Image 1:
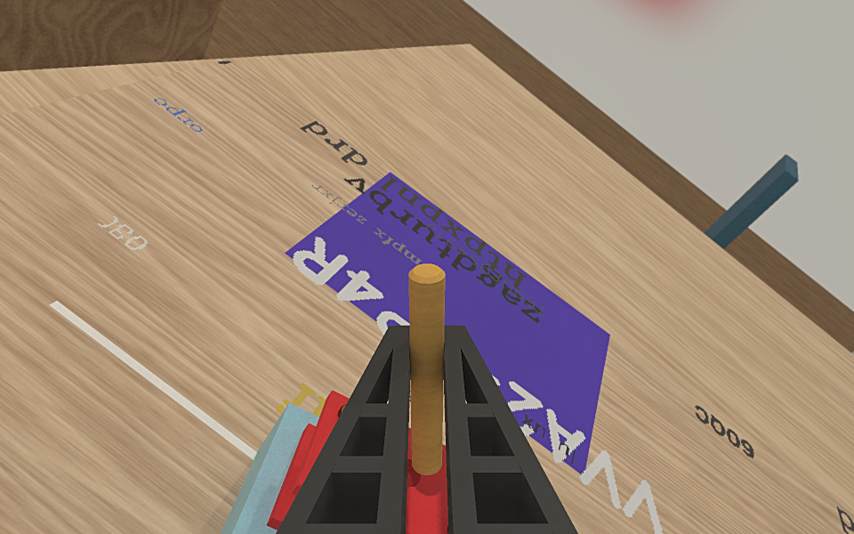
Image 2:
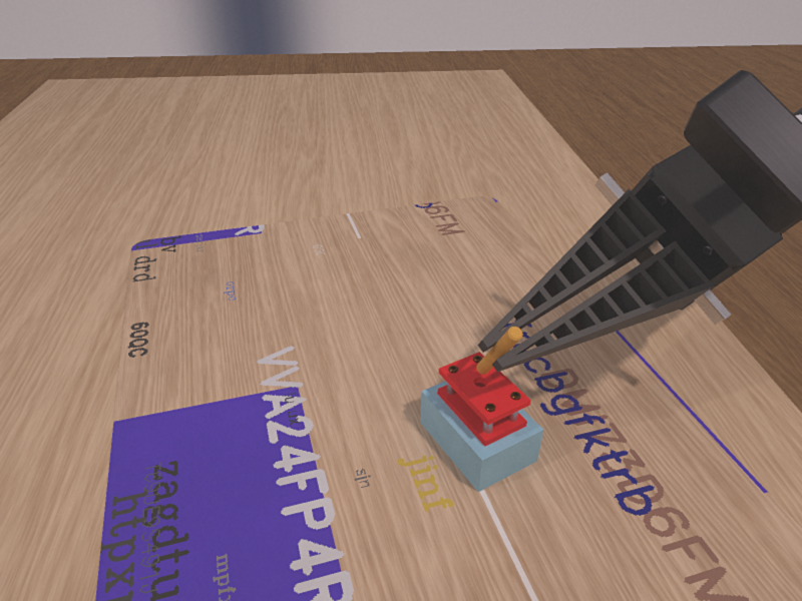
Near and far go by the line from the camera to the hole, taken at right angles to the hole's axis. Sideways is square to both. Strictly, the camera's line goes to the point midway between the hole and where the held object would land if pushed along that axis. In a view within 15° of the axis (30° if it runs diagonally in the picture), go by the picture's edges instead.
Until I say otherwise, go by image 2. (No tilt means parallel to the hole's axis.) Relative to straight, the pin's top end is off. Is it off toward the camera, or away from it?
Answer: toward
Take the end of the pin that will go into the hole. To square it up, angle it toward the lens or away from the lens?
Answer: Toward the lens
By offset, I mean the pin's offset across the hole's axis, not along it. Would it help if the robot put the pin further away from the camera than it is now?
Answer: No
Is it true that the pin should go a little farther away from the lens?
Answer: No
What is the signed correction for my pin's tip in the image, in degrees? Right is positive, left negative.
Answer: 15°
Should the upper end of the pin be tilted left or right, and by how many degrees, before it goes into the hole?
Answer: Left, 15 degrees
